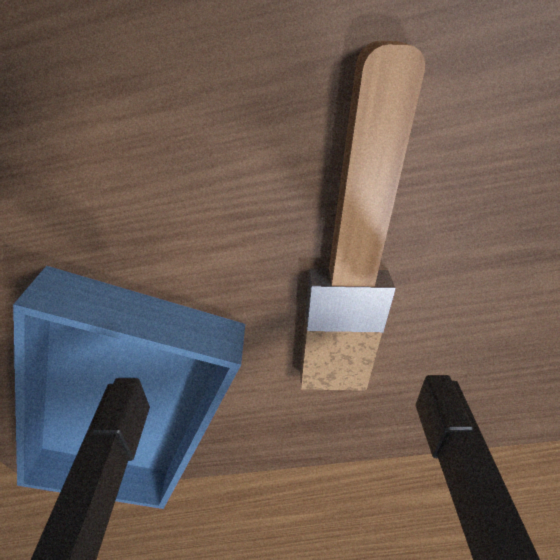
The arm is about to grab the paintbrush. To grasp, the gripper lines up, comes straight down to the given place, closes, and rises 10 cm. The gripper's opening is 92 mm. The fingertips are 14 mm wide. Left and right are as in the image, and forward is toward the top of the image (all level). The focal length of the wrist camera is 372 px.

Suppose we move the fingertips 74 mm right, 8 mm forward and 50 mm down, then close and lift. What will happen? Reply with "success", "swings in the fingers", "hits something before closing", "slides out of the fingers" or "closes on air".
hits something before closing
